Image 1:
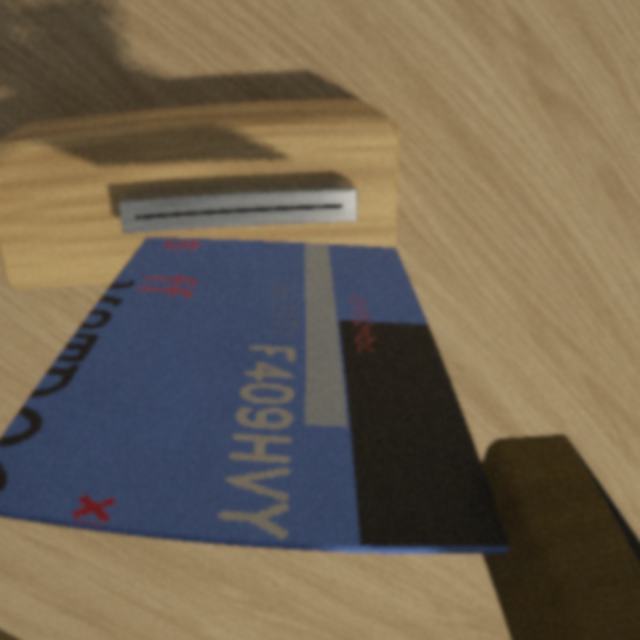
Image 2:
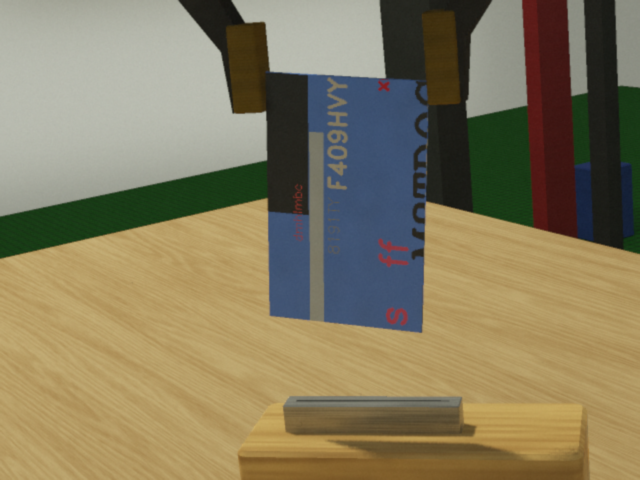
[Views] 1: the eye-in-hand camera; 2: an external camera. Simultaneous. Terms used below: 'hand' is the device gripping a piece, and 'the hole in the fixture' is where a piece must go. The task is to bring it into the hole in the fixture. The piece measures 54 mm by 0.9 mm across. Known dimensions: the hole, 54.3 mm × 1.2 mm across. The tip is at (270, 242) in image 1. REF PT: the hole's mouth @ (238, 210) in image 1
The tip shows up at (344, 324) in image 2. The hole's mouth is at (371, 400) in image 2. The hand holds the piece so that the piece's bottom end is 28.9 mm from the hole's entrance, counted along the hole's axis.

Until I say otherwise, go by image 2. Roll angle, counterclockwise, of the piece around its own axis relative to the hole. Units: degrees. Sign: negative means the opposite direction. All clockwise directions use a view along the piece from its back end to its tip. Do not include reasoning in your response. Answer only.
-3

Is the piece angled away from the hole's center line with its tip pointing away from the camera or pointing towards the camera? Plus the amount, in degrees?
Away, 4°

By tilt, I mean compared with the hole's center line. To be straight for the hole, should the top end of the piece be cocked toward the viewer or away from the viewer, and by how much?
Away from the viewer, 4°

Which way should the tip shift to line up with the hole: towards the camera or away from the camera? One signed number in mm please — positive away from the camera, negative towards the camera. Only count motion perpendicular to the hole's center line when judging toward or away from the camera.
0.2

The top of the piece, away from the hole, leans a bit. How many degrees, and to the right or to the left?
5° to the right

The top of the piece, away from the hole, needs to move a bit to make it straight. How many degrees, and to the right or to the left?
5° to the left
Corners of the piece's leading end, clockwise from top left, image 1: (153, 236), (389, 246), (389, 250), (153, 240)
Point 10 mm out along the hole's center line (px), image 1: (239, 223)
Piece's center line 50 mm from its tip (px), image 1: (252, 354)
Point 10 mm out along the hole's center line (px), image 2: (369, 373)
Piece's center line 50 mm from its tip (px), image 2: (345, 183)
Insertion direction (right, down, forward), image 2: [0.09, 0.96, 0.26]
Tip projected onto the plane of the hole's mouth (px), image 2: (352, 402)
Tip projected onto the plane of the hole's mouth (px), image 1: (263, 202)
